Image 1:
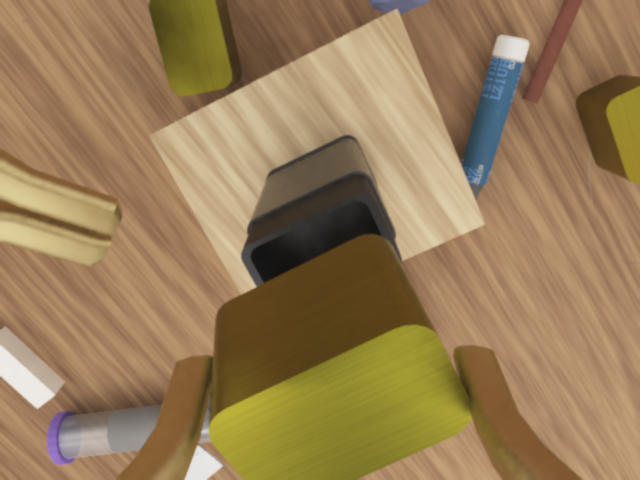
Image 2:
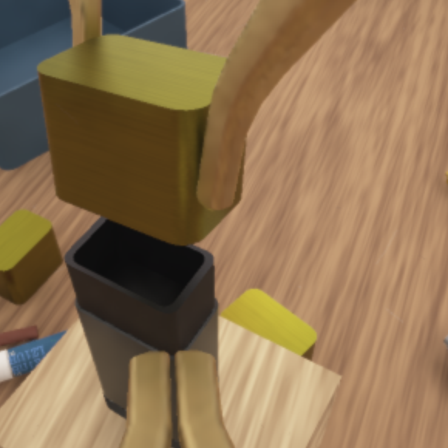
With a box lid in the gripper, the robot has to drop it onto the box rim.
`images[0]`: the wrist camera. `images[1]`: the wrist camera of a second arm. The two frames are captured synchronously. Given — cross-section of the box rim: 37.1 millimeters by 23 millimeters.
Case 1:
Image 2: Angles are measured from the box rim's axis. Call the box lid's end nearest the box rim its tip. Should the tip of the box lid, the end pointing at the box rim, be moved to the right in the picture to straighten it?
Yes
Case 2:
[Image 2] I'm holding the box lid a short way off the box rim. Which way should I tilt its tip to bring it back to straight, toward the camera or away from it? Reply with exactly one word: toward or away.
away
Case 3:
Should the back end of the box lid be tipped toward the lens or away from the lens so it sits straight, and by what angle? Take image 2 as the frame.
Toward the lens, 10°
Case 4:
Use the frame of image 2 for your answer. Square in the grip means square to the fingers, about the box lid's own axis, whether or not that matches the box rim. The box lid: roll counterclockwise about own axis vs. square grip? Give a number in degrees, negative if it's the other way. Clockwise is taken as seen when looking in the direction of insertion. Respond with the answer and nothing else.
24
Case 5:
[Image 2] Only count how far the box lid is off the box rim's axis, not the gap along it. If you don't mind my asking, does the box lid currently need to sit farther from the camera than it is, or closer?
closer
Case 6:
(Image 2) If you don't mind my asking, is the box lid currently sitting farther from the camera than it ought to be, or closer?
farther
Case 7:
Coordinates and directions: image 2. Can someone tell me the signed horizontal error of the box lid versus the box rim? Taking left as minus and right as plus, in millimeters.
+4.9 mm
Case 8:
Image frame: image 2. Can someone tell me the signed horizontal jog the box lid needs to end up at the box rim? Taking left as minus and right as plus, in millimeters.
-4.9 mm
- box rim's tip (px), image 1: [321, 259]
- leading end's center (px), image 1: [320, 315]
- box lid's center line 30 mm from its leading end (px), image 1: [342, 414]
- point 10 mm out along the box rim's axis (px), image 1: [321, 274]
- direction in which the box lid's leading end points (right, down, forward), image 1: [-0.13, -0.46, 0.88]
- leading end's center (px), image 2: [147, 193]
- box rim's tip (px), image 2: [138, 257]
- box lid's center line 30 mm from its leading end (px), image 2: [143, 77]
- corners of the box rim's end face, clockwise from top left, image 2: [109, 207], [219, 256], [172, 317], [59, 259]
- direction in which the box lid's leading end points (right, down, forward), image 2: [0.02, 0.79, 0.61]
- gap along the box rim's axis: 21.4 mm
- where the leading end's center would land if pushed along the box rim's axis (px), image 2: [155, 250]
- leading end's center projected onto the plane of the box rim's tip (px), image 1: [320, 277]
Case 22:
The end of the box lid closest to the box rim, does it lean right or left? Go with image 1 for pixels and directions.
It leans left.
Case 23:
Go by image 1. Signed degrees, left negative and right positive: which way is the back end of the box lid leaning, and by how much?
+7°
